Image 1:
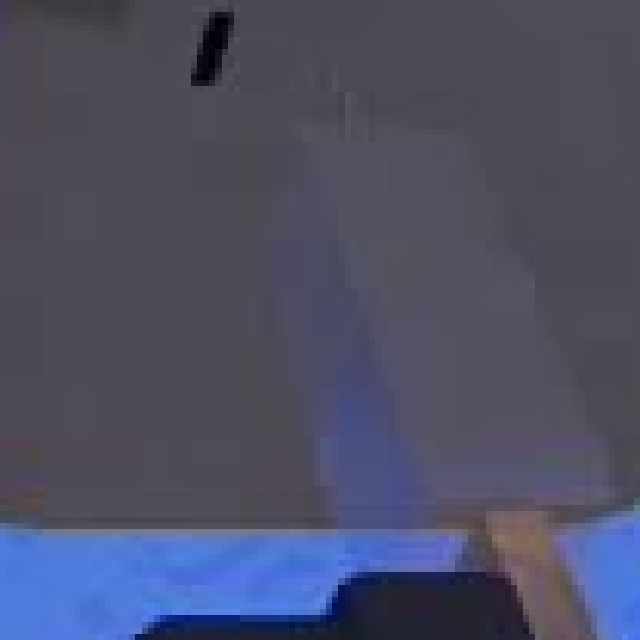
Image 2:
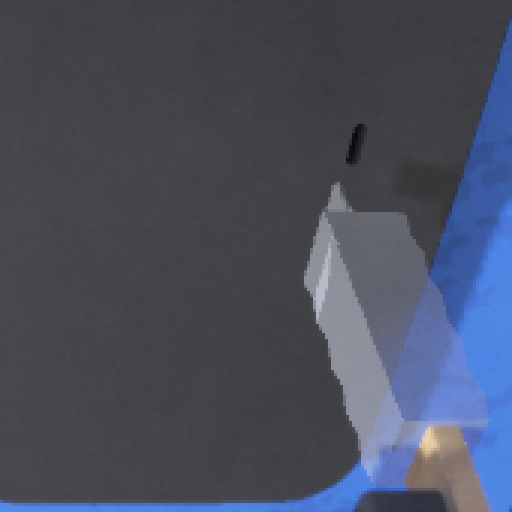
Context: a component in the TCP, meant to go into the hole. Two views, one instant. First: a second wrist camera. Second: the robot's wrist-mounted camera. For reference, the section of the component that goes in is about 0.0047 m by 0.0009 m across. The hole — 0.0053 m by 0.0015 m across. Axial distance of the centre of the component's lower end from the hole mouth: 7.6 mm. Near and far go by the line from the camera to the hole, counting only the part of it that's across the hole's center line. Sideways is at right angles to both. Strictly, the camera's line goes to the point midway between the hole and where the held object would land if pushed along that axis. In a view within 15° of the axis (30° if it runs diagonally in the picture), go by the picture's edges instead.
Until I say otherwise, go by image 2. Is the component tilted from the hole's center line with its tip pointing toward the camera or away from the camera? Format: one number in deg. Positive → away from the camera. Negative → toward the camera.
-1.9
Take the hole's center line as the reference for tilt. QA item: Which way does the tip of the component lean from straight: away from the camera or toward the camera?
The tip leans 1.9° toward the camera.
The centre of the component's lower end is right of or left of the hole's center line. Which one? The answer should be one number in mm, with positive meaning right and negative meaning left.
-5
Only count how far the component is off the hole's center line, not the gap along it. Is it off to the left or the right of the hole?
left
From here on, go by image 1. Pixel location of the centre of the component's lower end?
(325, 106)
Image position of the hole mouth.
(212, 49)
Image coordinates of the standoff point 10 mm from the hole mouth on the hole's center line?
(248, 160)
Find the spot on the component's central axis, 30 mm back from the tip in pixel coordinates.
(466, 503)
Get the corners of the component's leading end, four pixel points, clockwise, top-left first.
(328, 71), (344, 72), (322, 140), (306, 139)
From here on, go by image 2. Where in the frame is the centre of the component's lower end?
(333, 198)
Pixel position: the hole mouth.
(356, 145)
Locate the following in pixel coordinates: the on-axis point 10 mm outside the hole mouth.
(382, 201)
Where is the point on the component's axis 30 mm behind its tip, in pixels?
(419, 419)
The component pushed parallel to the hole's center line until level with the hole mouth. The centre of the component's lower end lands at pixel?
(316, 156)
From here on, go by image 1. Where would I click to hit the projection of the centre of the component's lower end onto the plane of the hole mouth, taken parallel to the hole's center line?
(294, 23)
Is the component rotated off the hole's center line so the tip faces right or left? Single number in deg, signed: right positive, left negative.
0.4
